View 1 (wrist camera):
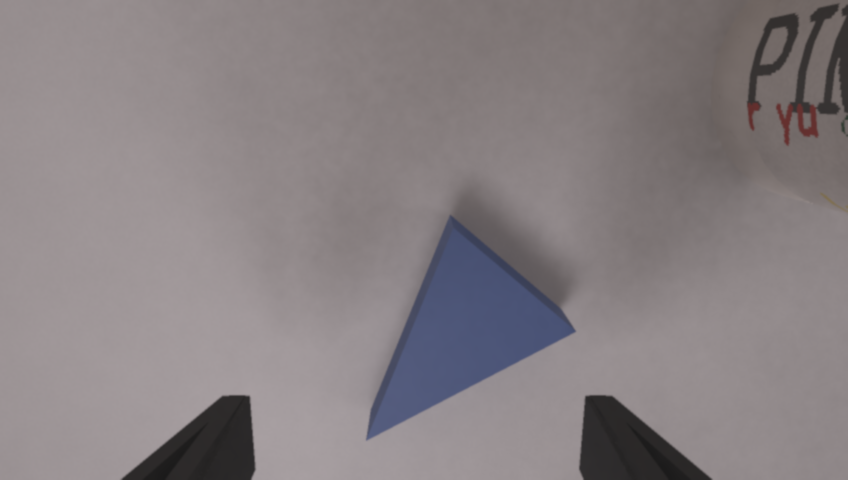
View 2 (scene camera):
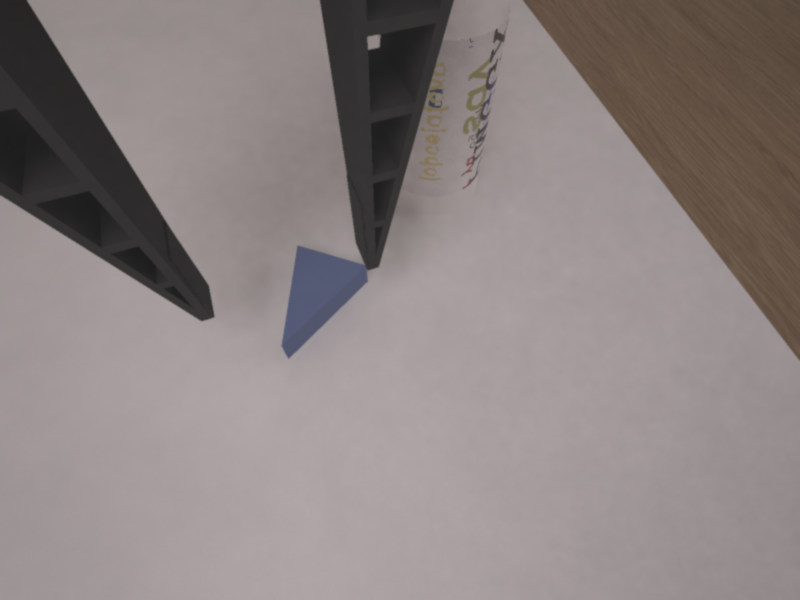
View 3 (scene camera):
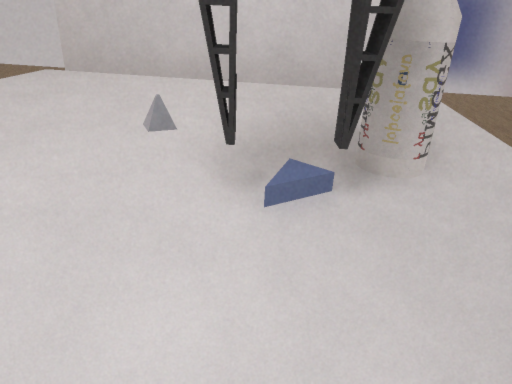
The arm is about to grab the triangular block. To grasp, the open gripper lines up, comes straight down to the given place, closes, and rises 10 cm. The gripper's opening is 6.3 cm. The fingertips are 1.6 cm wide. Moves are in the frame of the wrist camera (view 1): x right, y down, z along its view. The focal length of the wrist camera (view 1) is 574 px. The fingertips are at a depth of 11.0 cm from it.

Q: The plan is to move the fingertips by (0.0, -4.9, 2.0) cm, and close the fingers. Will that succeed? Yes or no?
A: No
